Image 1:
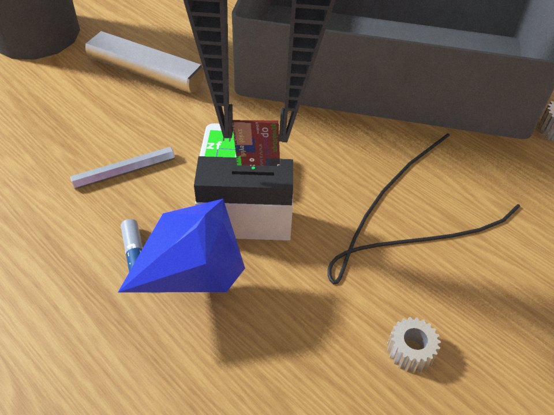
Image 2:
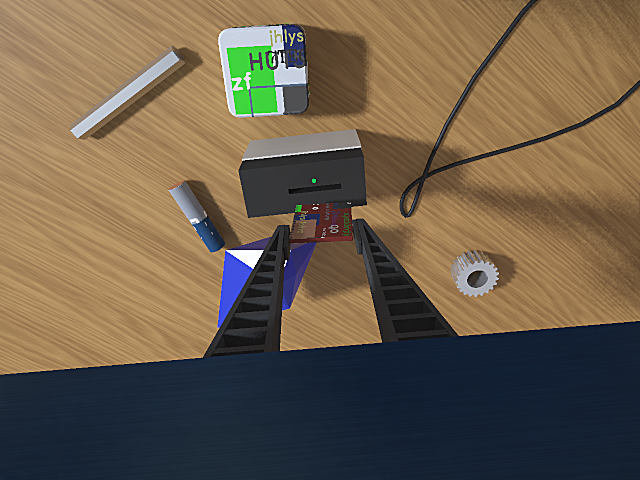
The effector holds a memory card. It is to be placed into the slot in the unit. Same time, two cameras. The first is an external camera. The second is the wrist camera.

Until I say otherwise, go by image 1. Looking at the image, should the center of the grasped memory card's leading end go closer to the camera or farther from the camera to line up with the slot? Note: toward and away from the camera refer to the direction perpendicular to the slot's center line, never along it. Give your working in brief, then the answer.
Image 1: leading end at (258, 164), slot at (253, 173)
Image 2: leading end at (323, 205), slot at (314, 188)
Let g be the gap along the axis, d the offset away from image 1's camera, and s the offset to the right in image 1
s ≈ 3.2 mm
In image 1 it looks 4.9 mm out along the axis: 0.69 g + 0.73 d - 0.01 s = 4.9
In image 2 it looks 7.3 mm out along the axis: 0.36 g - 0.92 d - 0.14 s = 7.3
Solving: g = 11.4 mm, d = -4.0 mm
Final answer: farther

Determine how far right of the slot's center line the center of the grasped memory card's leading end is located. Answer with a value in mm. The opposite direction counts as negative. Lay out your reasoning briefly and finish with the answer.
Leading end at (258, 164), slot at (253, 173)
Gap along the axis ≈ 11.3 mm
Pushed straight in, it lands at (258, 178)
Its miss has a component of 5.6 px right
Scale that way ≈ 1.74 px/mm
Offset = 5.6 / 1.74 = 3.2 mm
Final answer: 3.2

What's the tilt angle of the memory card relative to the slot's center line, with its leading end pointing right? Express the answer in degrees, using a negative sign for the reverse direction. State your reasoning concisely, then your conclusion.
Leading end at (258, 164)
30 mm back along its center line: (255, 124)
If it were straight, that would be at (258, 124)
The difference has a component of 3.4 px left
At about 1.92 px/mm, that's 3.4 / 1.92 = 1.8 mm
Its tail end leans asin(1.8 / 30) = 3° that way, so its leading end points right
Final answer: 3
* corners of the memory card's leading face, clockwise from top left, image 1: (237, 162), (280, 163), (280, 166), (237, 165)
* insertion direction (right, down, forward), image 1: [-0.03, 0.64, 0.76]
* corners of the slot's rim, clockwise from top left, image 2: (288, 189), (341, 183), (341, 188), (288, 194)
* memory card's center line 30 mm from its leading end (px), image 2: (321, 237)
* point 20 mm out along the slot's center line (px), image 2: (315, 206)
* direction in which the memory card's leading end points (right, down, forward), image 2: [0.03, -0.47, 0.88]
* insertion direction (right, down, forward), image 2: [-0.02, -0.47, 0.88]
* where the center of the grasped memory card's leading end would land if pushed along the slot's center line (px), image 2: (323, 195)

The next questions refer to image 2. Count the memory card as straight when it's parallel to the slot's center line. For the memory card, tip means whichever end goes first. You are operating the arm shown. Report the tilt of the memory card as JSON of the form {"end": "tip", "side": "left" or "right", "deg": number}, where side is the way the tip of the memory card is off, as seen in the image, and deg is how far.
{"end": "tip", "side": "right", "deg": 3}

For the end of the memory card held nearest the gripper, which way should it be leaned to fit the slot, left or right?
right

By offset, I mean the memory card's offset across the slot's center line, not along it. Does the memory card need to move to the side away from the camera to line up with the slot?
No
